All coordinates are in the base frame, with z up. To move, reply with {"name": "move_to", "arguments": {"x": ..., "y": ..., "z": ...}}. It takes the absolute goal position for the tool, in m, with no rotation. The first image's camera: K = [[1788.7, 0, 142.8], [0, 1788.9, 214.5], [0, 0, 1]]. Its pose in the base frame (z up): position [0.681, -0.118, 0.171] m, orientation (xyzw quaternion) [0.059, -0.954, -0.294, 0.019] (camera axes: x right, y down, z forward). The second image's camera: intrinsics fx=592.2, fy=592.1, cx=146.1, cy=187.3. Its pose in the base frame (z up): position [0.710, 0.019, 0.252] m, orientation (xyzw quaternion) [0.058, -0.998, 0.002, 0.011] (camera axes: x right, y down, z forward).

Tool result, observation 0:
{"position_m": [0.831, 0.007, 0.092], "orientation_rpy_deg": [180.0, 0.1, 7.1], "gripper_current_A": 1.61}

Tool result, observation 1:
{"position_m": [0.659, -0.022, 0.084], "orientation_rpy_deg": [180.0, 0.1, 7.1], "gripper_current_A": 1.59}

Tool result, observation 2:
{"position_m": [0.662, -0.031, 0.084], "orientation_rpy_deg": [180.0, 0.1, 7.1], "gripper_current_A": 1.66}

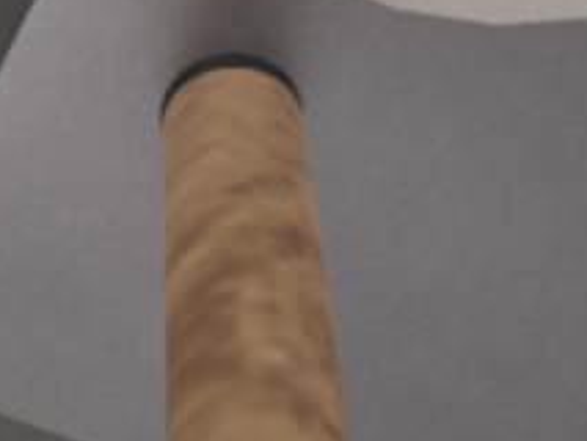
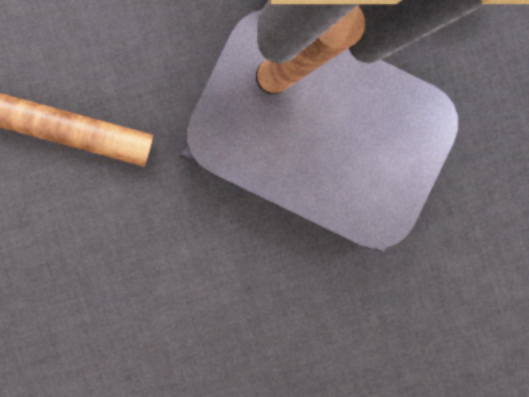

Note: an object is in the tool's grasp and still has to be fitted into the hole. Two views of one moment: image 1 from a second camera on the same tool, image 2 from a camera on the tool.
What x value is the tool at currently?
0.662 m
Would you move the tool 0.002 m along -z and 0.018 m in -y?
{"name": "move_to", "arguments": {"x": 0.662, "y": -0.049, "z": 0.082}}
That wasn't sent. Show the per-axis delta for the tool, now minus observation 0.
[-0.169, -0.038, -0.008]
